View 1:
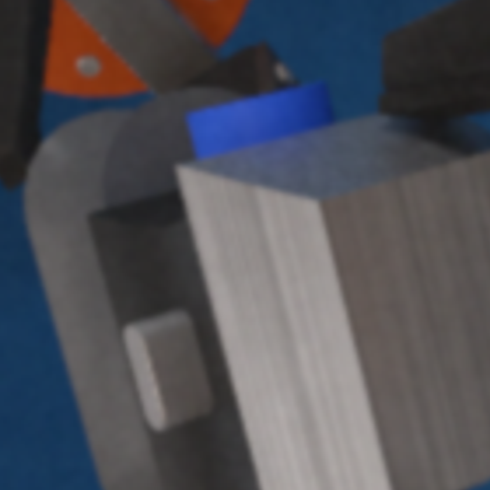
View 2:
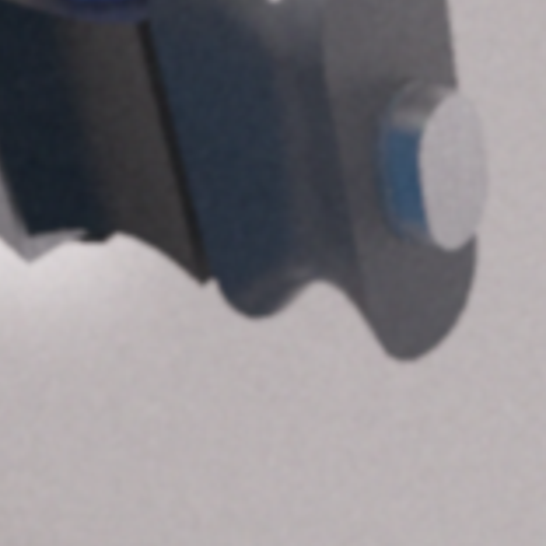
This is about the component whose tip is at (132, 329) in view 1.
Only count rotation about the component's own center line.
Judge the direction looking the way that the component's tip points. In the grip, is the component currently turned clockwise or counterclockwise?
Counterclockwise
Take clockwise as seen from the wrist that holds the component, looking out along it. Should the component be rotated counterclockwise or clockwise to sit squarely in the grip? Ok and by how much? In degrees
16.8° clockwise
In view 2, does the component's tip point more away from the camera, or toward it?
Toward
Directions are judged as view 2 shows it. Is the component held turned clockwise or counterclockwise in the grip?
Clockwise
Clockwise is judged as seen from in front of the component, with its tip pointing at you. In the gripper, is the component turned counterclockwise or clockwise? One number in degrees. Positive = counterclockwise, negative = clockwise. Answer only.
-16.8
